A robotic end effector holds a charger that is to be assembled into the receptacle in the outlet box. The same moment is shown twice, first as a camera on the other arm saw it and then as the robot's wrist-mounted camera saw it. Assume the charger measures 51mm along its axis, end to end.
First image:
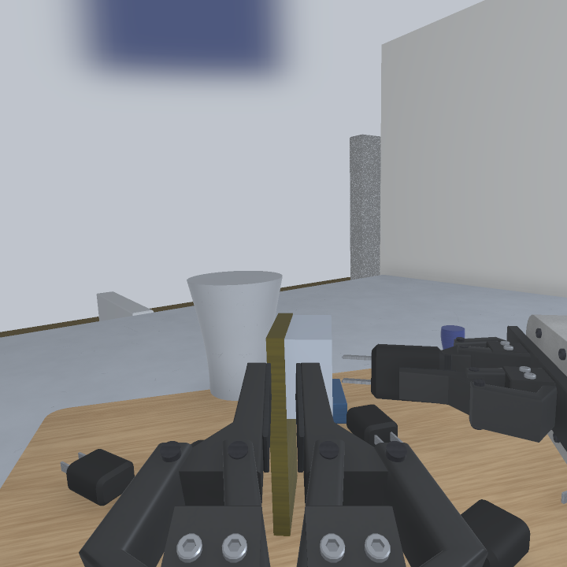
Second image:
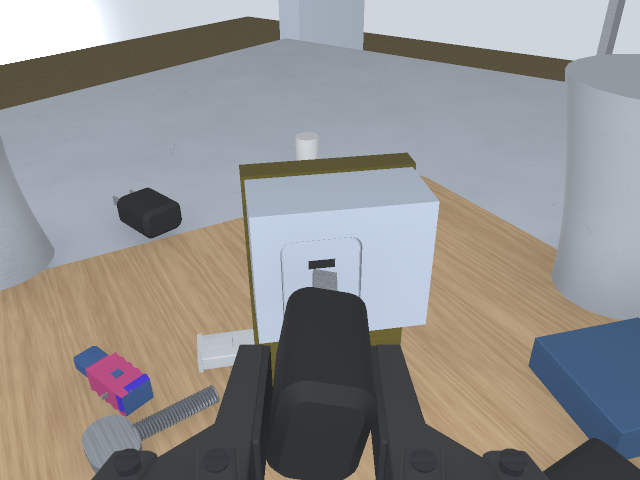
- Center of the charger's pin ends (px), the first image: (342, 368)
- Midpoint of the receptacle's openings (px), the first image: (332, 369)
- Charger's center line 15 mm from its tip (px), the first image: (370, 370)
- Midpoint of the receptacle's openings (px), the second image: (322, 282)
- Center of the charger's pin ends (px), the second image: (320, 291)
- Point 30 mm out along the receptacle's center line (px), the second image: (343, 354)
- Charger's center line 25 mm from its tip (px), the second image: (320, 353)
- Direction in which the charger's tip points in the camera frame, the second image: [0.00, -0.50, 0.86]
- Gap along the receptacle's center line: 5.7 mm
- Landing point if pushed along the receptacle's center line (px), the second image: (316, 279)
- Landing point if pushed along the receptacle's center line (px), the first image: (332, 368)
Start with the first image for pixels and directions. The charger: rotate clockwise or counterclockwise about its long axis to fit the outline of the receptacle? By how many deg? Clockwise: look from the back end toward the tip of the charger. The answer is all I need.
Counterclockwise, 12°
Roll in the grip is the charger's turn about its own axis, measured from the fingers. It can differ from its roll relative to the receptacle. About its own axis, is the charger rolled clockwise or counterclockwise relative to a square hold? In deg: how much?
Clockwise, 11°
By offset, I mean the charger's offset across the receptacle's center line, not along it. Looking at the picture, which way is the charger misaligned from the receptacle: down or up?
Up
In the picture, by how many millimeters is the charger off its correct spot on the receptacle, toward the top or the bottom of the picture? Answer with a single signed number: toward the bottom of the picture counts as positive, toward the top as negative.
-0.7 mm
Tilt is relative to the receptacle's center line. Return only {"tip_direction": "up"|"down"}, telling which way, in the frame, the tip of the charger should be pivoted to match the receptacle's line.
{"tip_direction": "down"}
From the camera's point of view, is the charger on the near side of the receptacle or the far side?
The near side.
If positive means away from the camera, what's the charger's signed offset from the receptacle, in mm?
-1.9 mm
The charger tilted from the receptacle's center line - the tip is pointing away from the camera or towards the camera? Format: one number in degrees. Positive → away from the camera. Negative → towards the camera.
9
